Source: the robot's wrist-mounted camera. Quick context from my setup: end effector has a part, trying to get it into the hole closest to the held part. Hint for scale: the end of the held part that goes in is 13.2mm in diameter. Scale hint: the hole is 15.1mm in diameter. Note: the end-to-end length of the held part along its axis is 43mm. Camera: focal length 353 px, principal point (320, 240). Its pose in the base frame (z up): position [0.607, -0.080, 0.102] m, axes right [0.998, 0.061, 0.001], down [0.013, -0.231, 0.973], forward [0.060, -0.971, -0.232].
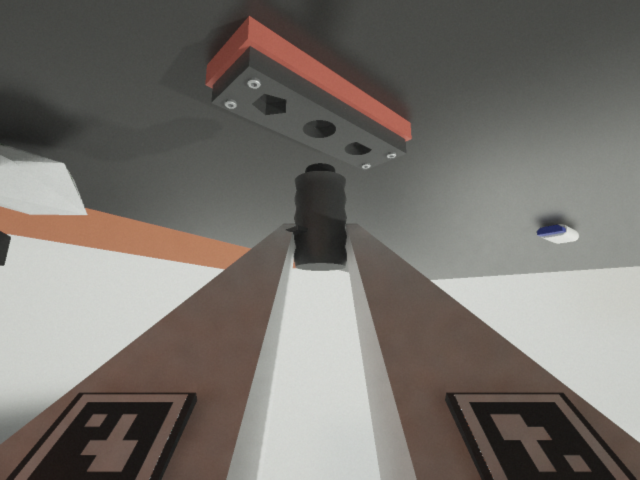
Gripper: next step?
It's lined up and straight, so slide it straight in.
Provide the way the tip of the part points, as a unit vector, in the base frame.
[0.00, 0.00, -1.00]
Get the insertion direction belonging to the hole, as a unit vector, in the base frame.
[0.00, 0.00, -1.00]
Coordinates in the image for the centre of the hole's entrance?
(319, 129)
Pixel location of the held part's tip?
(320, 169)
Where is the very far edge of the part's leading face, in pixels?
(320, 175)
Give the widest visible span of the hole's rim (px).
33 px
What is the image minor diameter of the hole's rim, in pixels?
18 px
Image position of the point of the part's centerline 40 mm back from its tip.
(320, 259)
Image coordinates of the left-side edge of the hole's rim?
(302, 129)
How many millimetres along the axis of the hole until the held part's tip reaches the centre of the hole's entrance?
19.4 mm
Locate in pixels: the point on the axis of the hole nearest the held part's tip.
(319, 169)
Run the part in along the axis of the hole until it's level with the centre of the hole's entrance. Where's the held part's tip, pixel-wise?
(320, 129)
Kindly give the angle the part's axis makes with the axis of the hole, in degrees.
0 degrees
